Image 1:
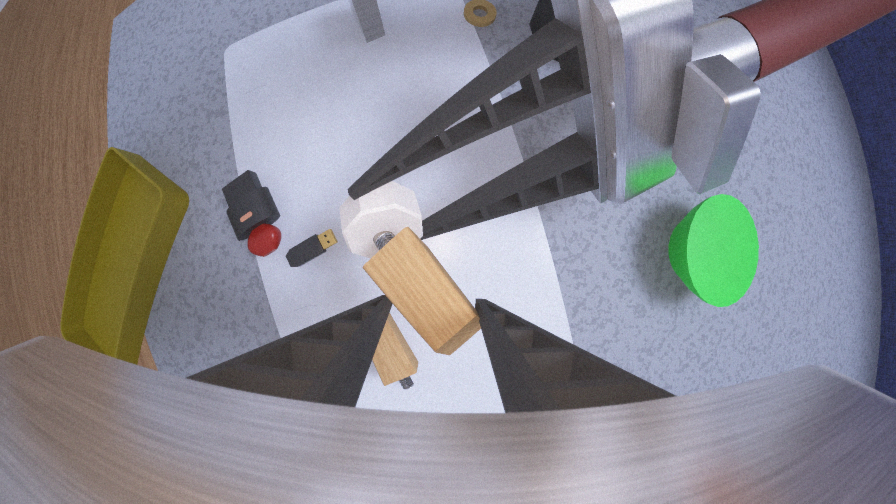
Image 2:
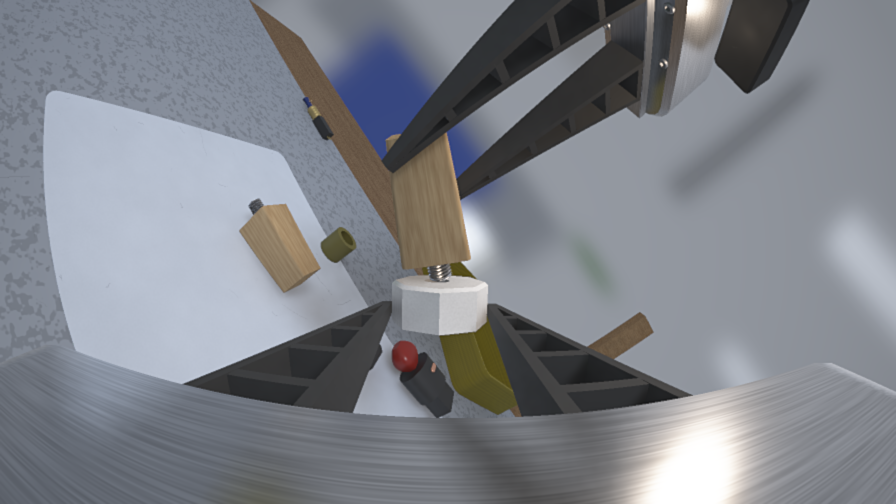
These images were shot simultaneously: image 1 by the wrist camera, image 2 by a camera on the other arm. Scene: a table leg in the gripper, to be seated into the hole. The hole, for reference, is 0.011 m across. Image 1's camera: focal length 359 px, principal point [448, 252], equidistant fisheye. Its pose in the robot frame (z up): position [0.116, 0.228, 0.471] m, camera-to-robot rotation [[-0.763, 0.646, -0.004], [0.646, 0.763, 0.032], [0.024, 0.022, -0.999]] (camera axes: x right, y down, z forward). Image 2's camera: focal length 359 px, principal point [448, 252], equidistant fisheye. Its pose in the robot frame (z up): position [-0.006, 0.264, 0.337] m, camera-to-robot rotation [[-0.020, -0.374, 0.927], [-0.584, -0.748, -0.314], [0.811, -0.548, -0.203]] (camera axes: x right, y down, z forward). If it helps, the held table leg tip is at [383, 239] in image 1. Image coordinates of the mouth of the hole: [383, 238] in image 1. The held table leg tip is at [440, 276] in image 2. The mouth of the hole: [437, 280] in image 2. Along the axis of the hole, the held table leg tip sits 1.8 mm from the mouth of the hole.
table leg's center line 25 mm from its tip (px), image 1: [411, 275]
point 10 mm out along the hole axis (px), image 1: [387, 254]
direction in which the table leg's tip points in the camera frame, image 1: [-0.60, -0.67, 0.44]
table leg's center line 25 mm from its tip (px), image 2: [431, 222]
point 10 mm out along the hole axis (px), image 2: [437, 257]
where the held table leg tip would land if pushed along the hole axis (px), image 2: [440, 280]
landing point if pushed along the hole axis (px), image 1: [382, 236]
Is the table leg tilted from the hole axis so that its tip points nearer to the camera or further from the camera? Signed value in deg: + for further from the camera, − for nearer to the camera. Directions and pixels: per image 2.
19.5
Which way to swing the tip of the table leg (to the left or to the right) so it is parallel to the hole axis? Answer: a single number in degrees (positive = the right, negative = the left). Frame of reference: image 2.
-9.8
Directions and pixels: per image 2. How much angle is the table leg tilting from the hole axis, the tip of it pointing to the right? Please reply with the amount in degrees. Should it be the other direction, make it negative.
9.8
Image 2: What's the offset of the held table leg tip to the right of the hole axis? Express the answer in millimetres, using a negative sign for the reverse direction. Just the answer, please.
1.4
